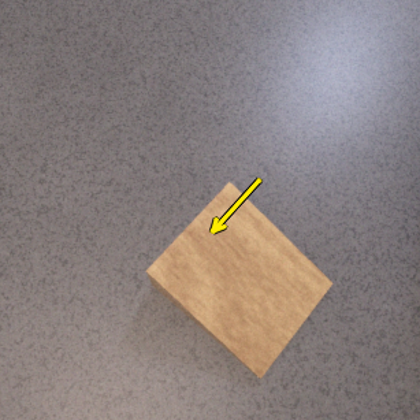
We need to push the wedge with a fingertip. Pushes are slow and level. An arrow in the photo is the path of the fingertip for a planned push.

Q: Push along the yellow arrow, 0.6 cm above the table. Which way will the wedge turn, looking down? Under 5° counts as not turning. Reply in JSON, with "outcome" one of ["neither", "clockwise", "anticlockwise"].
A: {"outcome": "anticlockwise"}
